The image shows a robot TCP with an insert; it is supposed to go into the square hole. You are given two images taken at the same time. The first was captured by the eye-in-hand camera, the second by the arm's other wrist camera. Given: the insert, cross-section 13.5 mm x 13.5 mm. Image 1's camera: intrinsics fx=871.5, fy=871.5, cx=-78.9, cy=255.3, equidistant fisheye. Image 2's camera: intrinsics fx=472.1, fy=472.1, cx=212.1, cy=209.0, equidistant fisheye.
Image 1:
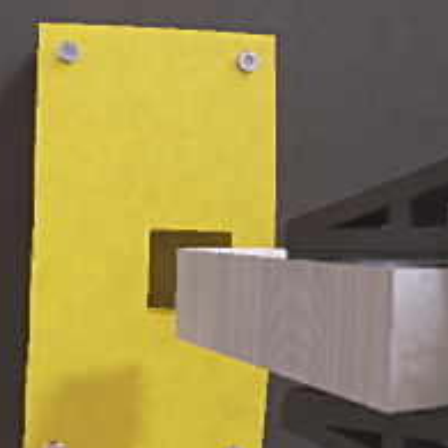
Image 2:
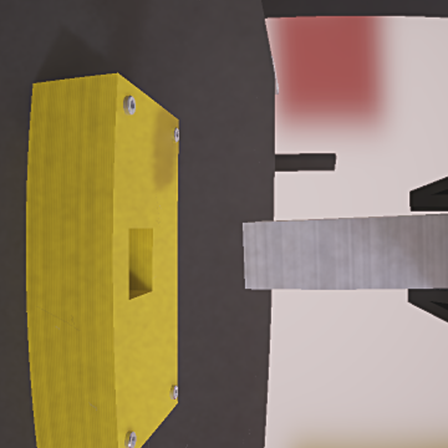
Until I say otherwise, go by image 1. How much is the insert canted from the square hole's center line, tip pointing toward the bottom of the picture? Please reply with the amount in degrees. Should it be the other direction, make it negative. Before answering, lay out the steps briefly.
Tip at (216, 292)
50 mm back along its center line: (420, 333)
If it were straight, that would be at (329, 313)
The difference has a component of 22.3 px toward the bottom of the picture
At about 10.21 px/mm, that's 22.3 / 10.21 = 2.2 mm
Its back end leans asin(2.2 / 50) = 3° that way, so its tip points toward the top of the picture
So: -3
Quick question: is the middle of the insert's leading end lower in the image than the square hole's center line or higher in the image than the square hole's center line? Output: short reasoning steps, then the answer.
Tip at (216, 292), square hole at (189, 272)
Gap along the axis ≈ 25.7 mm
Pushed straight in, it lands at (185, 286)
Its miss has a component of 13.6 px toward the bottom of the picture
Scale that way ≈ 5.54 px/mm
Offset = 13.6 / 5.54 = 2.5 mm
So: lower
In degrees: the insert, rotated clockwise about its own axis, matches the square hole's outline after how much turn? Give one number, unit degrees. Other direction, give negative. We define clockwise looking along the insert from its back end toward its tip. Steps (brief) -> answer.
Across its tip, its midline runs from (215, 336) to (217, 247)
Matched to the square hole, that would run from (213, 336) to (218, 247)
So it's rolled about 2° anticlockwise
So: 2
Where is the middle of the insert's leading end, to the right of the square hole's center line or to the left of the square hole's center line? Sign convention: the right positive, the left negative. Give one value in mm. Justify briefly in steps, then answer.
Tip at (216, 292), square hole at (189, 272)
Gap along the axis ≈ 25.7 mm
Pushed straight in, it lands at (185, 286)
Its miss has a component of 4.6 px to the left
Scale that way ≈ 5.36 px/mm
Offset = 4.6 / 5.36 = 0.9 mm
So: -0.9
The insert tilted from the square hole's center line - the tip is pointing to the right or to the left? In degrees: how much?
12 degrees left
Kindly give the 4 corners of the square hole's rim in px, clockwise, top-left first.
(150, 228), (232, 231), (228, 316), (146, 313)
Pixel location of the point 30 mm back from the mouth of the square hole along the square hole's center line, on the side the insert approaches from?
(228, 276)
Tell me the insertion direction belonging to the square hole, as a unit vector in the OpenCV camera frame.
[0.11, 0.00, 0.99]
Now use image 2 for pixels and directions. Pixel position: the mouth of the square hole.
(141, 261)
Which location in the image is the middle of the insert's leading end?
(255, 253)
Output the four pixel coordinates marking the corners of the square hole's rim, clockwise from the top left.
(128, 228), (152, 228), (152, 291), (128, 300)
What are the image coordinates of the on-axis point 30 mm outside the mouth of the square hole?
(274, 265)
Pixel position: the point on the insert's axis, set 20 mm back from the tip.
(347, 251)
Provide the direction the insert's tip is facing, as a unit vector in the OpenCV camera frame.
[-0.91, 0.04, 0.41]
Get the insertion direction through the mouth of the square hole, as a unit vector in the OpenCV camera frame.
[-0.98, 0.00, 0.21]
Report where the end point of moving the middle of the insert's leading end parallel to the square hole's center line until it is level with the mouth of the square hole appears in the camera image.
(142, 250)
